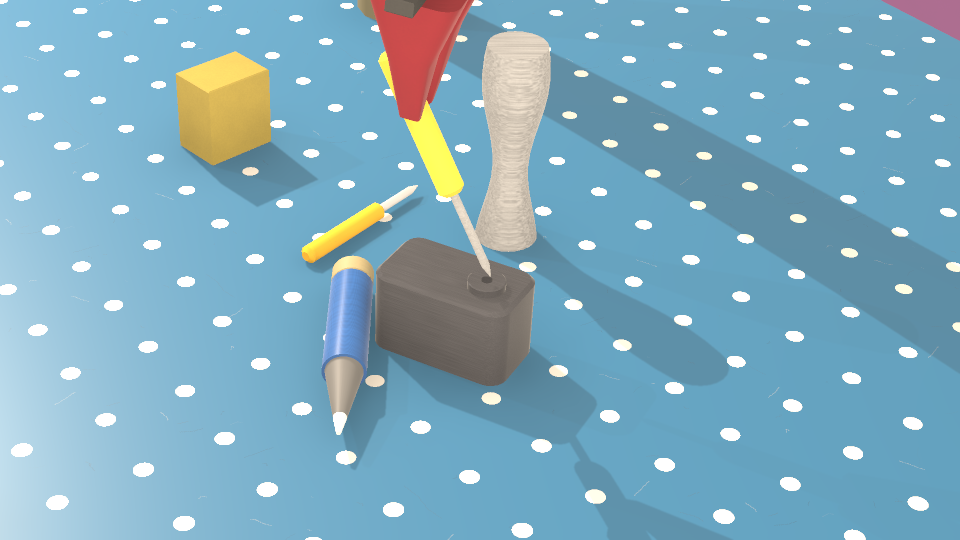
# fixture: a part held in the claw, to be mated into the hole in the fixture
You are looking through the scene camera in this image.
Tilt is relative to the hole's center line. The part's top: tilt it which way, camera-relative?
Toward the camera.
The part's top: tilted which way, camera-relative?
Away from the camera.
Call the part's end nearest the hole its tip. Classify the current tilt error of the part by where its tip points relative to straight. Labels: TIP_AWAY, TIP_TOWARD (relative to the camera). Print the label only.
TIP_TOWARD
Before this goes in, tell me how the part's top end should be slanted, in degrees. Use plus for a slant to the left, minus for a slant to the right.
-26°
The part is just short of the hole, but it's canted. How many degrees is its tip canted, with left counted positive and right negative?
-26°
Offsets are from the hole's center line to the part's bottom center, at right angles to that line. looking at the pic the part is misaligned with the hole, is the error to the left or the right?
to the right
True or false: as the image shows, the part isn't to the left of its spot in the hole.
True
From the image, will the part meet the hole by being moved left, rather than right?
Yes
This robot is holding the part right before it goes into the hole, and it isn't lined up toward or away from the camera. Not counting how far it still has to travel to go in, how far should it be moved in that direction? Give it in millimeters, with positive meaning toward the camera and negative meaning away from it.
-1.7 mm
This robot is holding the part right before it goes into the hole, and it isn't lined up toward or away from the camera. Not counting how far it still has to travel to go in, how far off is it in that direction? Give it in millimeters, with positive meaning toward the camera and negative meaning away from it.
+1.7 mm
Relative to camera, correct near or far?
Far
